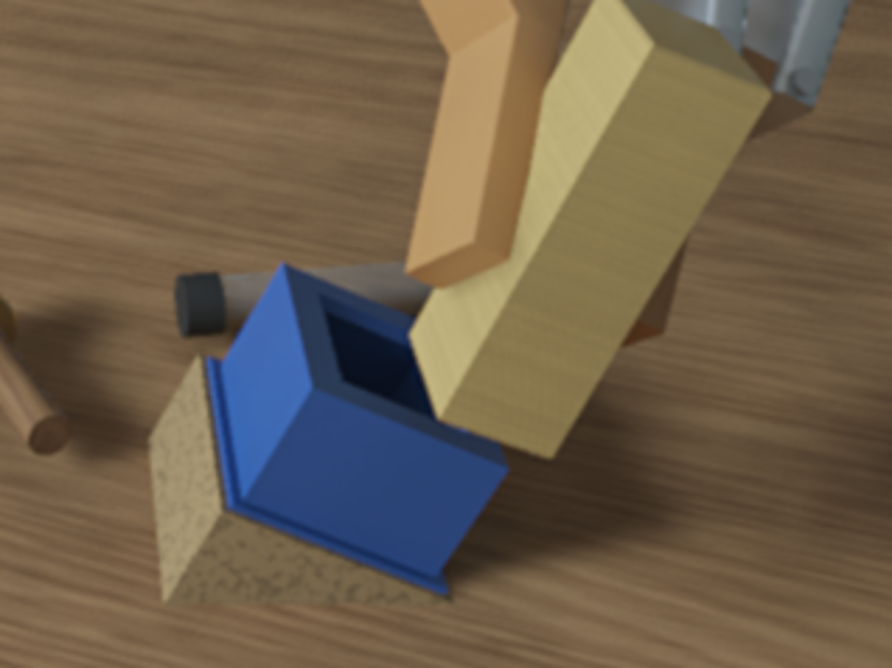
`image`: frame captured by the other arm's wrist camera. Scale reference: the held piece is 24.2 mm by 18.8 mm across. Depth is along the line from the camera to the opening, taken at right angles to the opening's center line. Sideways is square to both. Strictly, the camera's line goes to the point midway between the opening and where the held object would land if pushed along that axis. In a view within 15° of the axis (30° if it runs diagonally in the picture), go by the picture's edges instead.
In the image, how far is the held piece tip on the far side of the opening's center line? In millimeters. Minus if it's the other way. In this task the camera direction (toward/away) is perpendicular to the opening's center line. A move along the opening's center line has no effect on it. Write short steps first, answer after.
Tip at [477, 397], opening at [390, 360]
Gap along the axis ≈ 10.2 mm
Pushed straight in, it lands at [443, 447]
Its miss has a component of 43.0 px nearer to the camera
Scale that way ≈ 2.47 px/mm
Offset = 43.0 / 2.47 = 17.4 mm
So: -17.4
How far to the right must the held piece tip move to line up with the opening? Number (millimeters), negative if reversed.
-14.4
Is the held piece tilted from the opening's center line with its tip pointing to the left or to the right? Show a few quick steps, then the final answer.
Tip at [477, 397]
50 mm back along its center line: [635, 123]
If it were straight, that would be at [652, 130]
The difference has a component of 18.7 px to the left
At about 7.14 px/mm, that's 18.7 / 7.14 = 2.6 mm
Its tail end leans asin(2.6 / 50) = 3° that way, so its tip points to the right
So: Right
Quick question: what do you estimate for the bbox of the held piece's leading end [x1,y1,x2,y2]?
[411, 339, 546, 458]
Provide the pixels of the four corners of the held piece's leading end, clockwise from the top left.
[411, 339], [511, 375], [546, 458], [439, 420]
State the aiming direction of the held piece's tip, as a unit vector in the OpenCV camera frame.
[-0.37, 0.85, 0.38]
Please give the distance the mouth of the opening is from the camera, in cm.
33.3 cm
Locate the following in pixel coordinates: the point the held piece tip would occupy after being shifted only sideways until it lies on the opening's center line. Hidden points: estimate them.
[420, 312]
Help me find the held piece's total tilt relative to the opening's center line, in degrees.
3°
